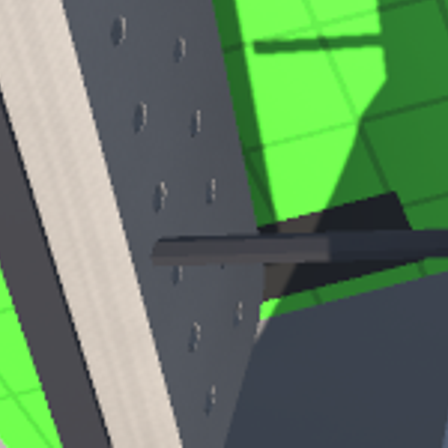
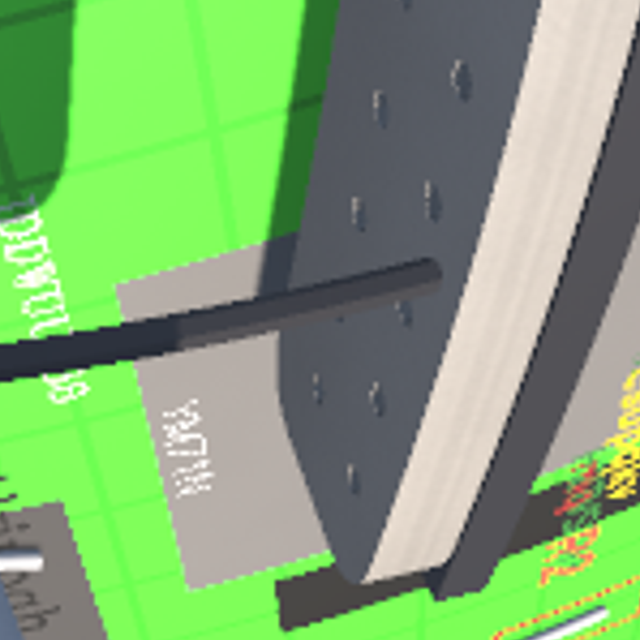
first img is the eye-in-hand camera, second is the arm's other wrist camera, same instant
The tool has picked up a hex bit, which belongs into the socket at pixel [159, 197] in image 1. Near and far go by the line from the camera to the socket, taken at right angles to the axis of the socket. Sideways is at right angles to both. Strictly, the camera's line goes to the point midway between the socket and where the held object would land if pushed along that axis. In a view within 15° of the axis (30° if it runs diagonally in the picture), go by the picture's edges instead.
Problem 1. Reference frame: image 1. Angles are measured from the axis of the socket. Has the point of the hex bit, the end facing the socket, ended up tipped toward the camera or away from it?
Away from it
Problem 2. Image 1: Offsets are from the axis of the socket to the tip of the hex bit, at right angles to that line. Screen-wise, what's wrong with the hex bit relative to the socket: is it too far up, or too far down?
It's too far down on the screen.
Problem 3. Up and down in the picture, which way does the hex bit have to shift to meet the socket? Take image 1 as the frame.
Up
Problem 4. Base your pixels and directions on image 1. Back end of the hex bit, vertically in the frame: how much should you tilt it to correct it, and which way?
3°, up
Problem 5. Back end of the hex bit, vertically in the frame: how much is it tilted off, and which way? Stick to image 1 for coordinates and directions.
3°, down
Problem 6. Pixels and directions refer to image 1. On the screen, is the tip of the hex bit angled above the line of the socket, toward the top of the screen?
Yes
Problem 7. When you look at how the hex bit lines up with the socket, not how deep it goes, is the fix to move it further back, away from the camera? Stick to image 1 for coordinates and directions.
Yes
